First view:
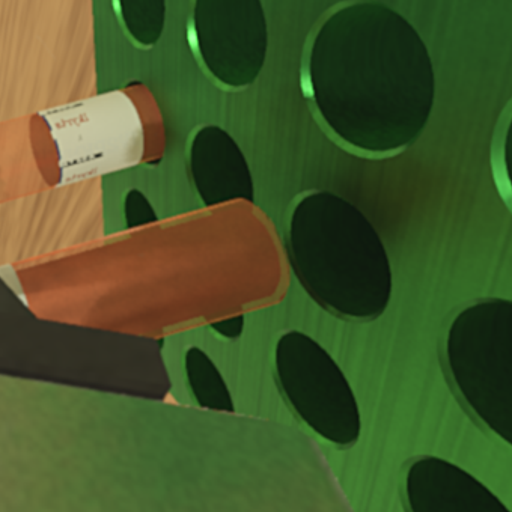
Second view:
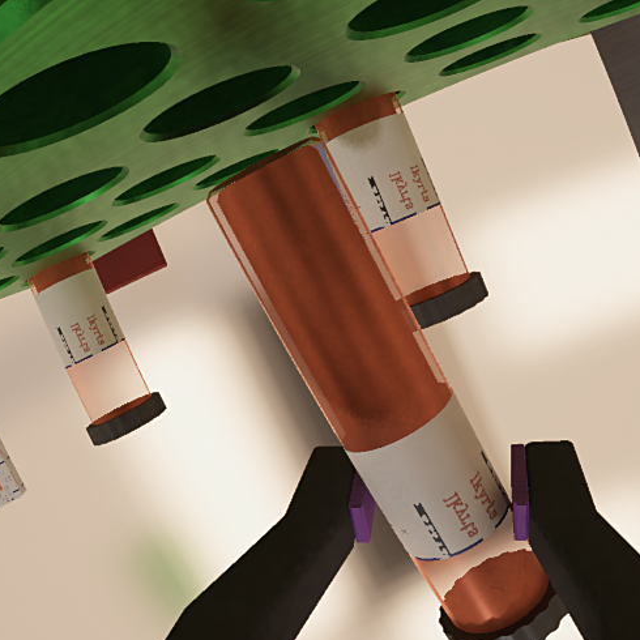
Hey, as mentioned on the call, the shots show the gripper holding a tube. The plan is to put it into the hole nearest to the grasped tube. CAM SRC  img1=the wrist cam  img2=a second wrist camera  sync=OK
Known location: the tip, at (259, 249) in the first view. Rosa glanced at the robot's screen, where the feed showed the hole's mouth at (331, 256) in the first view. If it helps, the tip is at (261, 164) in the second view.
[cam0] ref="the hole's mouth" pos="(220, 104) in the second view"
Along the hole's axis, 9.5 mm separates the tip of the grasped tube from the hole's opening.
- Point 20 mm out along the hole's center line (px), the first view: (230, 289)
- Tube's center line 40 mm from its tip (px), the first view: (48, 310)
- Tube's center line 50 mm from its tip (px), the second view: (412, 443)
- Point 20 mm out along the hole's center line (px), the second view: (273, 234)
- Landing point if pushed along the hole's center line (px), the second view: (238, 107)
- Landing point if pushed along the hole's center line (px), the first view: (304, 235)

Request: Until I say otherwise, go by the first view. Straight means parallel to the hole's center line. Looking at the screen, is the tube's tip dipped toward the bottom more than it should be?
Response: Yes

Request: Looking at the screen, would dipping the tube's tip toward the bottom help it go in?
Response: No

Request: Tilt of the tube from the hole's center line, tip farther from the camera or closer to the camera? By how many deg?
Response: Closer, 6.0°

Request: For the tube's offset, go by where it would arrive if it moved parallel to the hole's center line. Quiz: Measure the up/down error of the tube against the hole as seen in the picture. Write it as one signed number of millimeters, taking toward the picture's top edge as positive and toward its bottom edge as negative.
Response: +4.9 mm

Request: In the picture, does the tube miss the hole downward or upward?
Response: It misses upward in the picture.

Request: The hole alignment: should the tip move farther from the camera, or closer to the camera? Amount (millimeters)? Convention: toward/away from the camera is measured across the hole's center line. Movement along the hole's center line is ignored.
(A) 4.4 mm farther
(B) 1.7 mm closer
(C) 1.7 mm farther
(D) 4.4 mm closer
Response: D

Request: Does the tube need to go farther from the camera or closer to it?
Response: Closer to the camera, by 4.4 mm.
